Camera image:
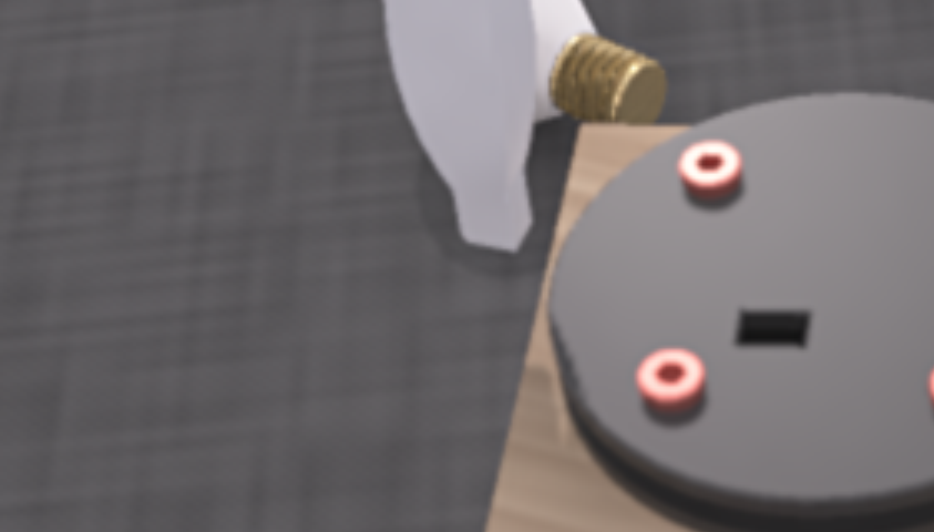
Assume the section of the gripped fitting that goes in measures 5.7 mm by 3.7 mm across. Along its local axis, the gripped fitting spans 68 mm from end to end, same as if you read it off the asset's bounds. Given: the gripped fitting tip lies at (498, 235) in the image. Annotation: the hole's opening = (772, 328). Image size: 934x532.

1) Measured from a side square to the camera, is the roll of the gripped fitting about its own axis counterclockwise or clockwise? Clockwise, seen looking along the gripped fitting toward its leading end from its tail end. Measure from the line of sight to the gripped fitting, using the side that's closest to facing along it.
clockwise
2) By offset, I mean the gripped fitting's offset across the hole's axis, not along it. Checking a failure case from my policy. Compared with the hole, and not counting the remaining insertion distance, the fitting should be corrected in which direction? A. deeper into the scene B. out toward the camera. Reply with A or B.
B
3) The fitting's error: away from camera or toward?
Away from the camera.
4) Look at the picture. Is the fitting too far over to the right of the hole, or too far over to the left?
left
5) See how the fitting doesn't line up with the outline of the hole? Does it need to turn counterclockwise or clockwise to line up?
counterclockwise
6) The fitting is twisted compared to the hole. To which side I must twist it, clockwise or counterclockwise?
Counterclockwise
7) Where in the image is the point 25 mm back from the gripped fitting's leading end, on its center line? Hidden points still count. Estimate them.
(462, 29)
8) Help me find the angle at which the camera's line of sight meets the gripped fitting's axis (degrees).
47.3°
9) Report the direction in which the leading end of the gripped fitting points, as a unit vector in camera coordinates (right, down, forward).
[-0.01, 0.62, 0.79]
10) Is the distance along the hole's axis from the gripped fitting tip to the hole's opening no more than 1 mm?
yes
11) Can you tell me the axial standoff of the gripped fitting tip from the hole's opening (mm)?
0.2 mm
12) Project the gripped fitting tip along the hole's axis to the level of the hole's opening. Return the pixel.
(498, 237)
